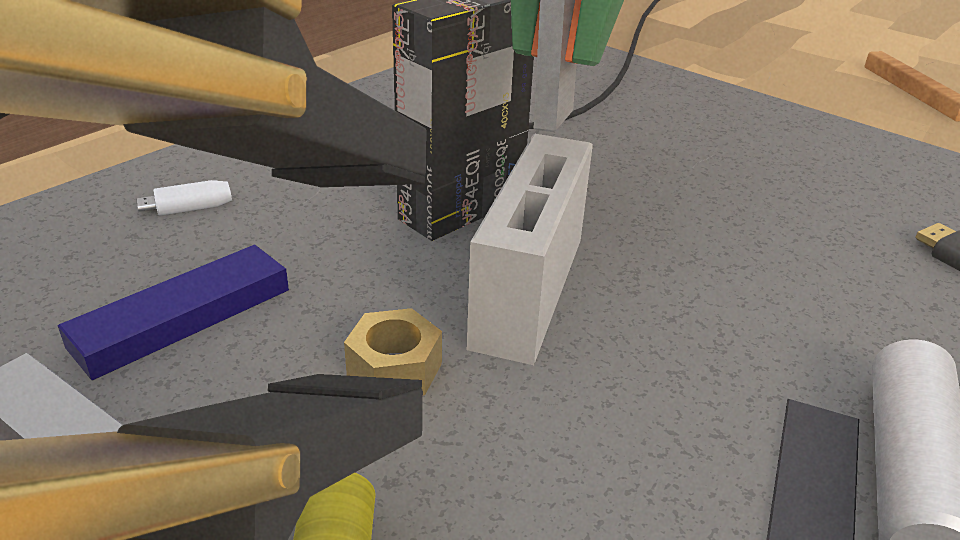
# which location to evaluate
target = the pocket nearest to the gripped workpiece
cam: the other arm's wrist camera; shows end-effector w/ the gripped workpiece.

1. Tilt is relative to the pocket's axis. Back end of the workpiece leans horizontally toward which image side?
Left
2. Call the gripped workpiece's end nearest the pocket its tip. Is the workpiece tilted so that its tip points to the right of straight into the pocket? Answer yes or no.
yes
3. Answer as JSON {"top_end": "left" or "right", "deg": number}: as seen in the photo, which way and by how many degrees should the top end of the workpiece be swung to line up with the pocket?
{"top_end": "right", "deg": 1.7}
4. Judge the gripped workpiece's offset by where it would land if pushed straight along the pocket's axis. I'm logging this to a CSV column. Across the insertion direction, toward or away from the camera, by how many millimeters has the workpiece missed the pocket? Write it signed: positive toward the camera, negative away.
-1.4
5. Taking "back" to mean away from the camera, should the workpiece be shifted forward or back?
forward
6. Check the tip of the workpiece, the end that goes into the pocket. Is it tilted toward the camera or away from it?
Toward the camera
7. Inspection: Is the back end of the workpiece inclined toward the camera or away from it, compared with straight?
The back end is inclined 6.5° away from the camera.
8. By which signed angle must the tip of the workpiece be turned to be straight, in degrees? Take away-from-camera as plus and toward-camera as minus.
+6.5°
